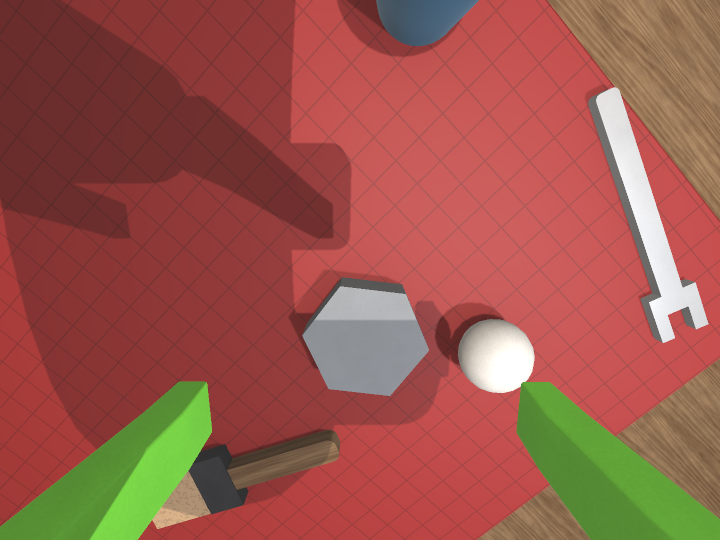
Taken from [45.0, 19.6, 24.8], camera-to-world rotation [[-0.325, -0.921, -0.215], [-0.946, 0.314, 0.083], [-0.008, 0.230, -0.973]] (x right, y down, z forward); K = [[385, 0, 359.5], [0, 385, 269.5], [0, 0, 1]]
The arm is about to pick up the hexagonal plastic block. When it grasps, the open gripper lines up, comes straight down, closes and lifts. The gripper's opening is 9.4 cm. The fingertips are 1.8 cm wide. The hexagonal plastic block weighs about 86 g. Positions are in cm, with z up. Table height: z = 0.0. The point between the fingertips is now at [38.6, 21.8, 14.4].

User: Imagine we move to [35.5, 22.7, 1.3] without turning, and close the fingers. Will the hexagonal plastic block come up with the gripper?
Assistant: Yes.

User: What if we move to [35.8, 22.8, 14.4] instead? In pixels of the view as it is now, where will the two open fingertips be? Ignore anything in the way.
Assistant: [218, 488] and [510, 489]

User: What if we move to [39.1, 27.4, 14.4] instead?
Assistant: [41, 445] and [339, 446]

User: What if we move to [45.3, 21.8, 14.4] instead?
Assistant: [107, 196] and [458, 195]

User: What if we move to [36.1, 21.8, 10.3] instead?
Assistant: [271, 402] and [494, 402]

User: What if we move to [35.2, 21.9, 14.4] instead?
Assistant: [249, 495] and [540, 496]

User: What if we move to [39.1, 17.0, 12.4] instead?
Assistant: [354, 321] and [631, 321]

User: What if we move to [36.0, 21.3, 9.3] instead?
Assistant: [287, 387] and [498, 387]

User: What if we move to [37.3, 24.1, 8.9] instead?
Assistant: [222, 377] and [428, 377]
